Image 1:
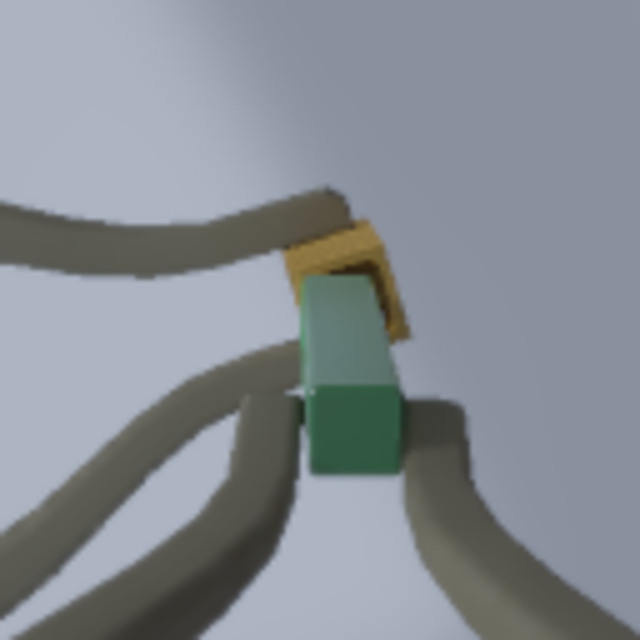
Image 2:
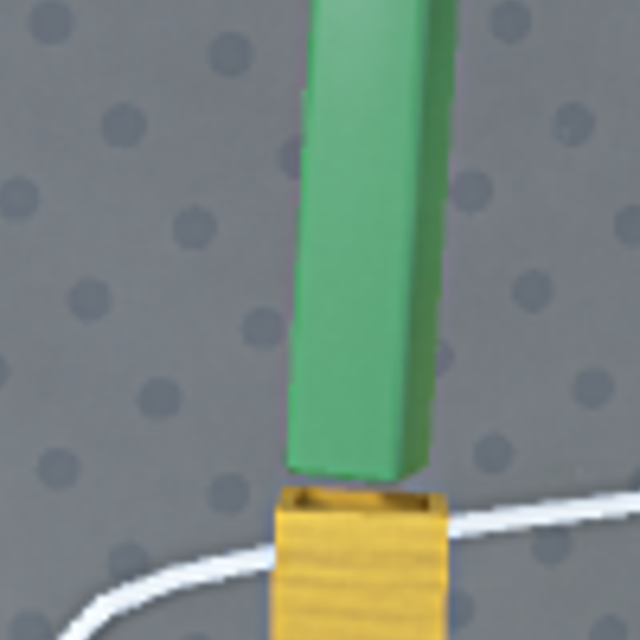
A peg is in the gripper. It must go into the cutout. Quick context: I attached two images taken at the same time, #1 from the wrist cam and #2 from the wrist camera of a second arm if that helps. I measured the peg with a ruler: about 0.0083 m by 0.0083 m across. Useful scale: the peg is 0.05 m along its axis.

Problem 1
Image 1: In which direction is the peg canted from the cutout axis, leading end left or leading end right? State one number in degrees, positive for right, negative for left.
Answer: 2
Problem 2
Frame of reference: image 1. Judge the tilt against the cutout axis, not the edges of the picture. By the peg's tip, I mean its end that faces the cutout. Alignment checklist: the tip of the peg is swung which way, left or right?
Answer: right
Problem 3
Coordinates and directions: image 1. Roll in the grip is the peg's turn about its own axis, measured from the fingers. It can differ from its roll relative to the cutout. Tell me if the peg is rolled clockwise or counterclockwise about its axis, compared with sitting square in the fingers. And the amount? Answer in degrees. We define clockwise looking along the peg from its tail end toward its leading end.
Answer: 2° counterclockwise
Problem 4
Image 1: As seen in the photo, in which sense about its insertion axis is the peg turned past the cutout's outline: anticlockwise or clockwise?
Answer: clockwise
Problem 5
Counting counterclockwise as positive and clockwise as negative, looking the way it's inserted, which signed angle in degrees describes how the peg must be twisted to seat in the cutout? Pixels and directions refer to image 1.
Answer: 17°
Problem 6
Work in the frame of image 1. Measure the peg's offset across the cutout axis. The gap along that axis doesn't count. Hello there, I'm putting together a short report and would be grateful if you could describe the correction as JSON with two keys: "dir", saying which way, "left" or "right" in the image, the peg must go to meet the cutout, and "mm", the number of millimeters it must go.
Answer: {"dir": "right", "mm": 1.7}
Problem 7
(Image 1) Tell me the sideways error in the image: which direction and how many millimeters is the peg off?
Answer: Left, 1.7 mm
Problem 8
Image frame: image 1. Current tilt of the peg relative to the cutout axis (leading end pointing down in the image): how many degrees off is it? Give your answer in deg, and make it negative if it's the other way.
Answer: -2
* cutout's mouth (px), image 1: (350, 306)
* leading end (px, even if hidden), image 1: (336, 310)
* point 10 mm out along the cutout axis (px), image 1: (357, 322)
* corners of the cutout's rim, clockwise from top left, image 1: (300, 280), (376, 256), (400, 331), (324, 355)
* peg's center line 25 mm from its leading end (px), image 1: (344, 363)
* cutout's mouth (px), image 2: (363, 501)
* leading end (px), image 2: (357, 471)
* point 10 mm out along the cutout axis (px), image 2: (368, 360)
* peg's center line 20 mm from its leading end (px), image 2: (374, 184)
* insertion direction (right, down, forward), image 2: [-0.04, 0.96, 0.28]
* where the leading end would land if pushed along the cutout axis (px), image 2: (356, 504)
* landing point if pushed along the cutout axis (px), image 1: (335, 307)
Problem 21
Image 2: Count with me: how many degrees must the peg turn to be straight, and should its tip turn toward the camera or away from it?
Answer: 2 degrees, toward the camera.
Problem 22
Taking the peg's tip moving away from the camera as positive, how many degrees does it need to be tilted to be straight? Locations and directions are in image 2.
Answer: -2°
